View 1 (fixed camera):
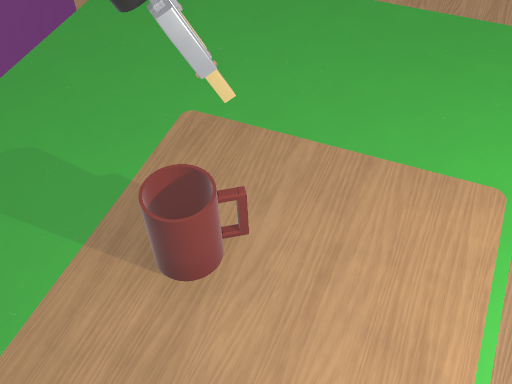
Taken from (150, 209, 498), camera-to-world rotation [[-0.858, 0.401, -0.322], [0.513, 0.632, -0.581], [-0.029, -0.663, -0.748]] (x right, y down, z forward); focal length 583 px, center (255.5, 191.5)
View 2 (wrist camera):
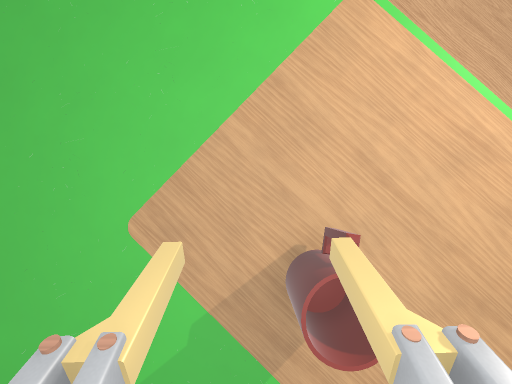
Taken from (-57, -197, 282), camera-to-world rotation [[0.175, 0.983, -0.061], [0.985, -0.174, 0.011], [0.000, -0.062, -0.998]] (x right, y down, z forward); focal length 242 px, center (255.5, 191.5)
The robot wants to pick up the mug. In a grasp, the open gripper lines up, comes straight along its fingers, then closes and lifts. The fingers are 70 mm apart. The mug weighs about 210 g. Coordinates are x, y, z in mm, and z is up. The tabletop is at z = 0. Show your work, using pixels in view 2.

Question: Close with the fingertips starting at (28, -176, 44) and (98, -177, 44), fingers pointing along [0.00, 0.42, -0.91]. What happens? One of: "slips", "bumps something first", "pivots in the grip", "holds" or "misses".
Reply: Open fingertips: (292, 290) and (305, 365)
Their height above the table: 44 mm
Way in: a finger hits the mug at (294, 295).
Answer: bumps something first
